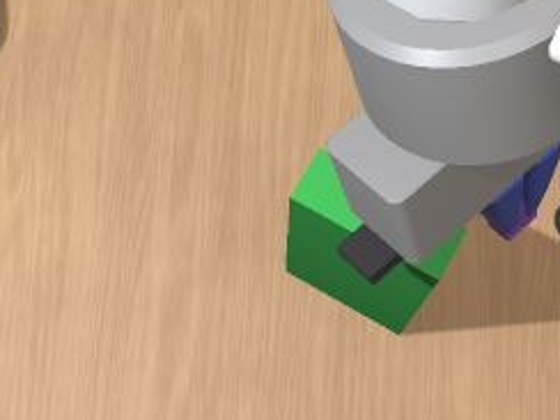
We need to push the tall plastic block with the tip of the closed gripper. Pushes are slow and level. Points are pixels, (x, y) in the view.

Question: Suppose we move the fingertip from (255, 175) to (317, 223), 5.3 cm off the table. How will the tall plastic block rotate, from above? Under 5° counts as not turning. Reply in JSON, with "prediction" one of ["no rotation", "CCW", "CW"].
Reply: {"prediction": "no rotation"}
